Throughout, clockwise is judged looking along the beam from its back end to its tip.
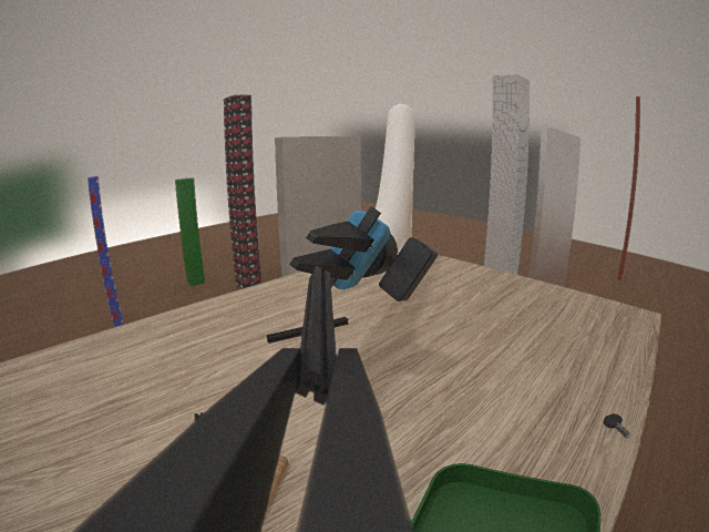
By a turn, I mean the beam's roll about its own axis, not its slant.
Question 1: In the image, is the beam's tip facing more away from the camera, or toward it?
away
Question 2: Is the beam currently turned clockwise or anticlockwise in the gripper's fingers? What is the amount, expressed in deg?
30 degrees clockwise
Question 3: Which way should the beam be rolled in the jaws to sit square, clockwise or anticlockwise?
anticlockwise
